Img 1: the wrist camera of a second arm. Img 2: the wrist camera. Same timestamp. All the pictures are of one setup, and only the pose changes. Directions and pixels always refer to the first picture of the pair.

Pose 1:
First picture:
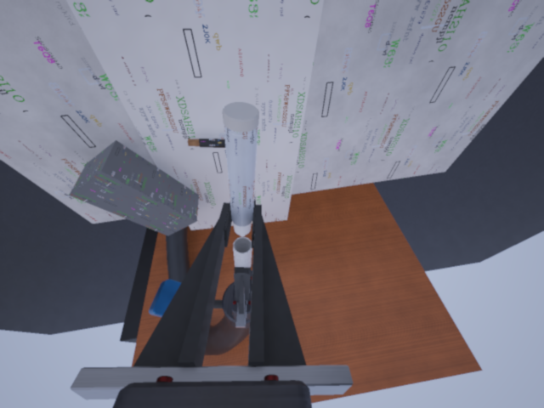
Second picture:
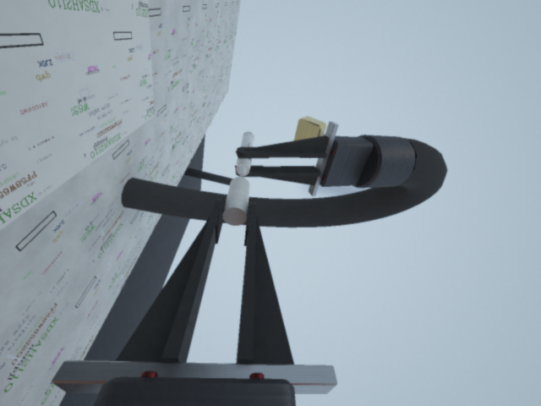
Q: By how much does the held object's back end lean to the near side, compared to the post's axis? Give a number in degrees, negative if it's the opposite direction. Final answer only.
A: 0.0
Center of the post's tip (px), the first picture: (242,234)
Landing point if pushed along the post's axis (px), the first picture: (242,234)

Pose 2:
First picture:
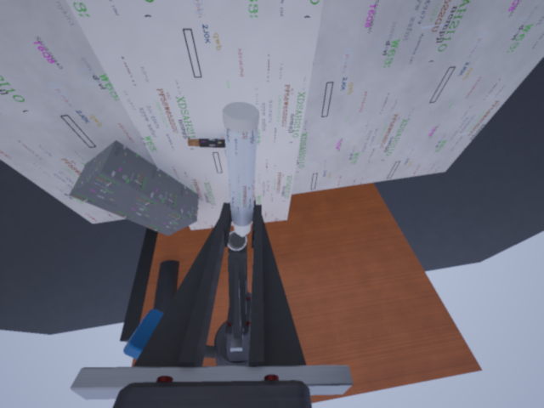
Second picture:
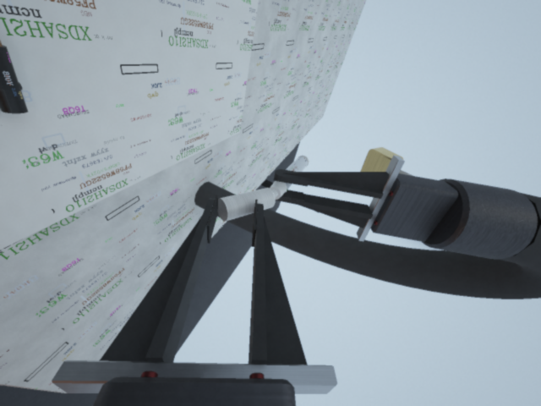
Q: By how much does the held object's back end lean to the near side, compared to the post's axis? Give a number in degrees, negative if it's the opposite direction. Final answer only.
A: -28.6
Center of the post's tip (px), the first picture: (242,234)
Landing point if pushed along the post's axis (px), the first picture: (236,235)
